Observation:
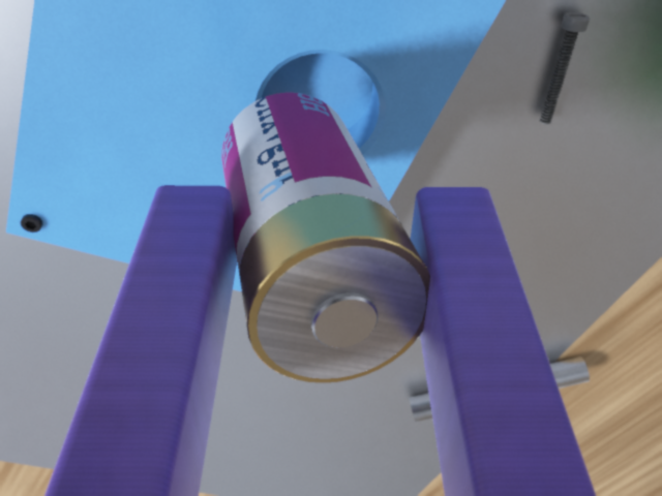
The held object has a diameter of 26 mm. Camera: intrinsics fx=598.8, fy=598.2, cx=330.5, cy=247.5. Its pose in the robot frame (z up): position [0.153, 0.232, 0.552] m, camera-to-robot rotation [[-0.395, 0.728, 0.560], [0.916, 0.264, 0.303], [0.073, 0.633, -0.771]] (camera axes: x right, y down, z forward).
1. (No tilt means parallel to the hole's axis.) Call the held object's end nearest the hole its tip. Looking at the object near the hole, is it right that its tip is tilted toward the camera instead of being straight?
No
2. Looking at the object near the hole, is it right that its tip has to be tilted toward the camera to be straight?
Yes
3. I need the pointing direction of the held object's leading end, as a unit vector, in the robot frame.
[0.12, -0.10, -0.99]
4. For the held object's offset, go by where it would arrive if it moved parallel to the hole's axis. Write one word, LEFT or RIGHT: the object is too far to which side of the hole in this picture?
LEFT
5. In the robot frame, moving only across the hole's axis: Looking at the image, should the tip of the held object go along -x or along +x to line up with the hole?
-x
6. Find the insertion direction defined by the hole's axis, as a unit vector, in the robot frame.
[0.00, 0.00, -1.00]
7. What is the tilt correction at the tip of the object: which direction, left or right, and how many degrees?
Right, 8°
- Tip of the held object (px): [286, 154]
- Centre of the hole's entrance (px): [320, 114]
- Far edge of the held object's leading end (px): [292, 208]
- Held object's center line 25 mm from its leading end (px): [309, 219]
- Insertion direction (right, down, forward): [-0.07, -0.63, 0.77]
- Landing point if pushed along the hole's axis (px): [285, 118]
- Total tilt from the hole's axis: 9°
